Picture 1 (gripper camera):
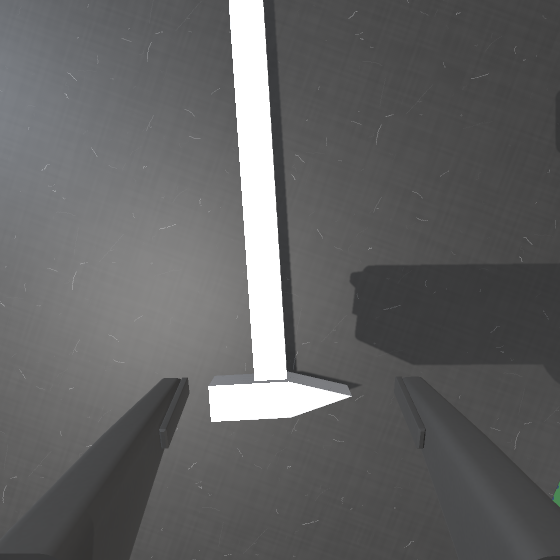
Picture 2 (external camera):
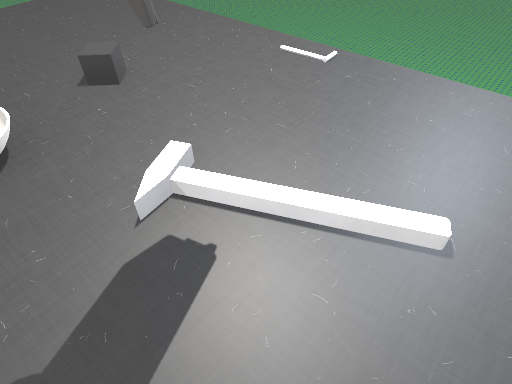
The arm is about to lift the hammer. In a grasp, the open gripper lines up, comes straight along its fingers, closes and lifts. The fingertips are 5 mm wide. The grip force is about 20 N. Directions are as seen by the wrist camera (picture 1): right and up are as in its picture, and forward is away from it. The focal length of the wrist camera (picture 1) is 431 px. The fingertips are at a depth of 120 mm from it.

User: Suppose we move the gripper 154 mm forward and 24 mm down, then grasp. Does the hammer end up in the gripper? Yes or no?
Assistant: Yes

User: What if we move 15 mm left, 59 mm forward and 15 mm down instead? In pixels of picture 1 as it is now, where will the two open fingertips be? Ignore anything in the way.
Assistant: (181, 386) and (318, 385)

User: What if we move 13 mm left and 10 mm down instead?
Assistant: (142, 420) and (347, 419)

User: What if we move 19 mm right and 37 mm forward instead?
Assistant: (262, 360) and (419, 359)

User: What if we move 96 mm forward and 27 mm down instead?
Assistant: (229, 391) and (343, 391)
